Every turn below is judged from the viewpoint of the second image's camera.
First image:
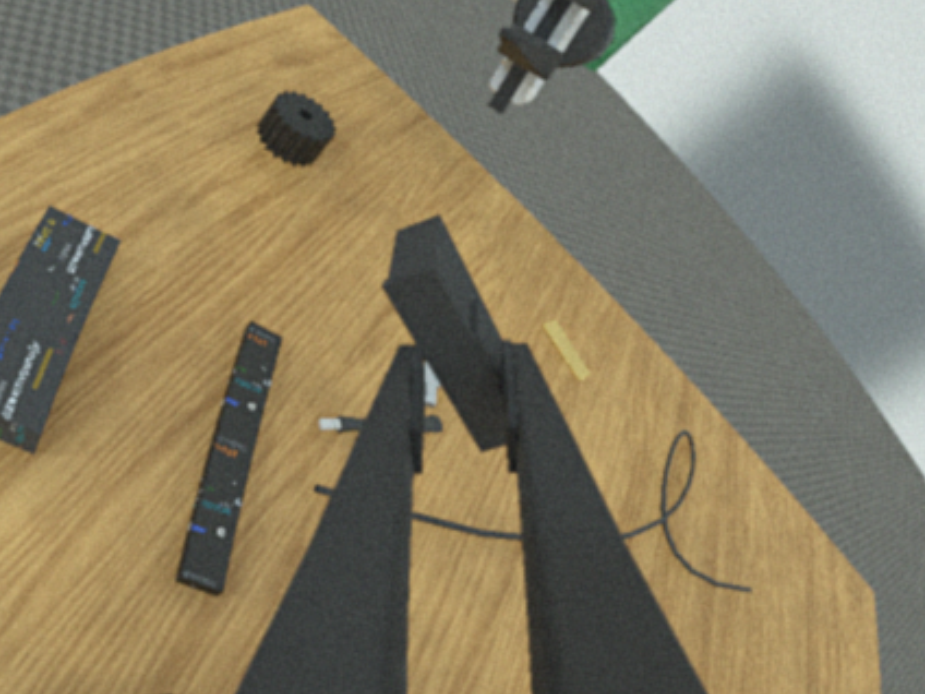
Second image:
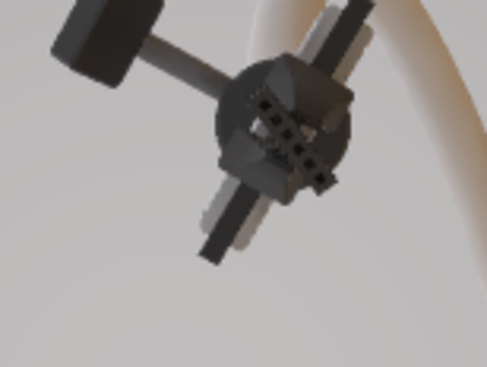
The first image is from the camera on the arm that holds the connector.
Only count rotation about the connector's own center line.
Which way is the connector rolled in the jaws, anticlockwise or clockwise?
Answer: Clockwise
